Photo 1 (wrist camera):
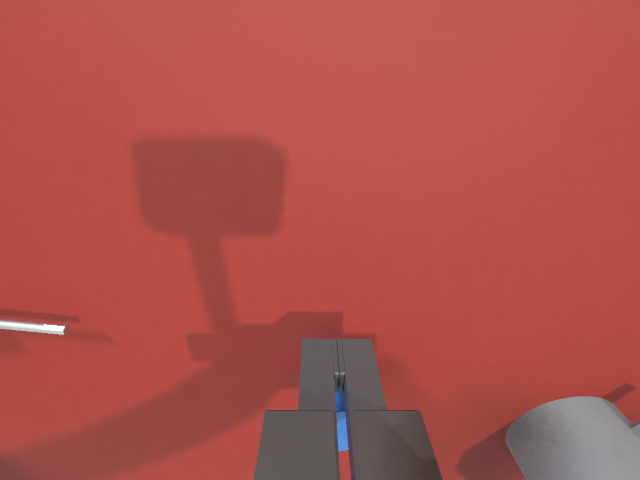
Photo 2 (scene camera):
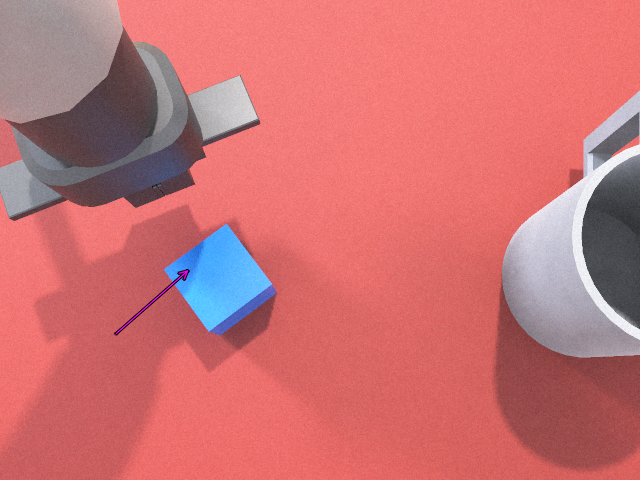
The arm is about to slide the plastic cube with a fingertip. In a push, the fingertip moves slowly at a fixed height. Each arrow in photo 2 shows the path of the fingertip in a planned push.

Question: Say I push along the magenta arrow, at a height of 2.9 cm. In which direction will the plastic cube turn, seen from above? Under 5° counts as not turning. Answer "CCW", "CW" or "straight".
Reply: CW

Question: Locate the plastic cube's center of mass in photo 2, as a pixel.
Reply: (223, 281)
